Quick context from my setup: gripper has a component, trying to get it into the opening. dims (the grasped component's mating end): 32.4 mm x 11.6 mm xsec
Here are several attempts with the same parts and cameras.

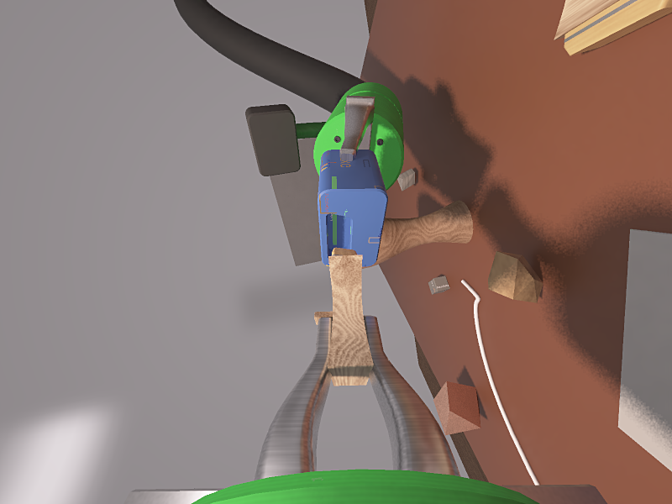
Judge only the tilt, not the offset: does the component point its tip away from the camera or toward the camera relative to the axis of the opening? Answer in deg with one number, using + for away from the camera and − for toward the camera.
-7
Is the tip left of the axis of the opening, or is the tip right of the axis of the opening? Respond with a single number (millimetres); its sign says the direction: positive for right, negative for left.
2.5
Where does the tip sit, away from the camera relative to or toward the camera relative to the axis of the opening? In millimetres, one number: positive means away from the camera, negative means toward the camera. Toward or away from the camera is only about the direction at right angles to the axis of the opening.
-2.3
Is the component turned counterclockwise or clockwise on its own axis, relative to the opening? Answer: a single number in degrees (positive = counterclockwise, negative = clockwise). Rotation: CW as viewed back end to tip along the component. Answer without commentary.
2

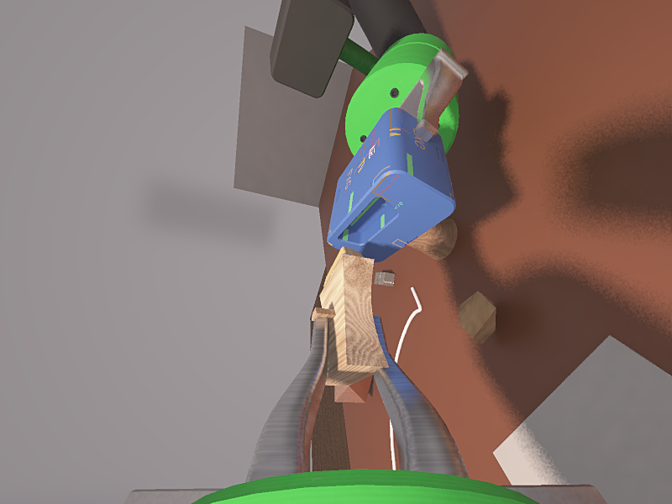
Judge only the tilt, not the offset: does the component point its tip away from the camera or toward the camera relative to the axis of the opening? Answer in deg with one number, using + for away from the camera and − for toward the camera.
4
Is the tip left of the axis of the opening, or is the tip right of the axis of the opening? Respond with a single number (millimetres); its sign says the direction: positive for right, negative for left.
-9.4
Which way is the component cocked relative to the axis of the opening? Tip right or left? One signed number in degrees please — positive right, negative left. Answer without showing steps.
-8
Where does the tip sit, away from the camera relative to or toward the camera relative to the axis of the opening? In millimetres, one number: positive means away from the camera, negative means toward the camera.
17.7
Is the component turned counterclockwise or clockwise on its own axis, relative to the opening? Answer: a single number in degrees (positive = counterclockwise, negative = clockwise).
11

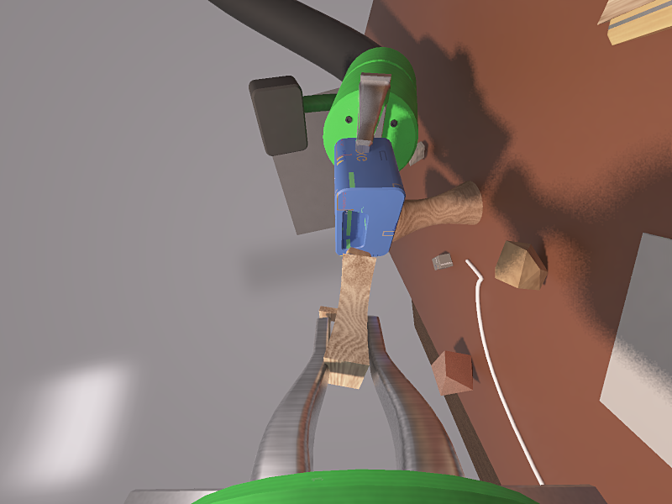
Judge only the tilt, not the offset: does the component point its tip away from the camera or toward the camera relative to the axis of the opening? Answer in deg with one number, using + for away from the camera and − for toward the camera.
5
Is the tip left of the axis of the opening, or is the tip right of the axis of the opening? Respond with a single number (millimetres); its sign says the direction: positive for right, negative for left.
0.5
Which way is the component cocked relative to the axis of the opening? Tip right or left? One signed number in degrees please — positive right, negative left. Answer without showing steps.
10
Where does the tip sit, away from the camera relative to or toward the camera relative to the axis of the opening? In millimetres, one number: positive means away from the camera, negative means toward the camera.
-4.2
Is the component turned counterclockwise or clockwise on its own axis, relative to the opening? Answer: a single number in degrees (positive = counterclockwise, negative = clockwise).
-1
